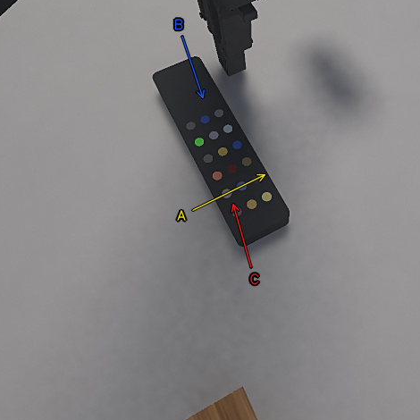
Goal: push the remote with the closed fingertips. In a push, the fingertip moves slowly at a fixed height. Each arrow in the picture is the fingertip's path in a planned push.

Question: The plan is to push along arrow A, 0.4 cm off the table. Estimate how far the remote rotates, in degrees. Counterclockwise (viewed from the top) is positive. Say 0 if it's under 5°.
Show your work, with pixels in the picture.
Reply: The push goes from [192, 210] to [264, 174].
In the picture, it goes mostly right.
The center of mass is at [217, 144].
The push's line passes below the center of mass.
Pushing right, below the center of mass, turns it counterclockwise.
Answer: 32
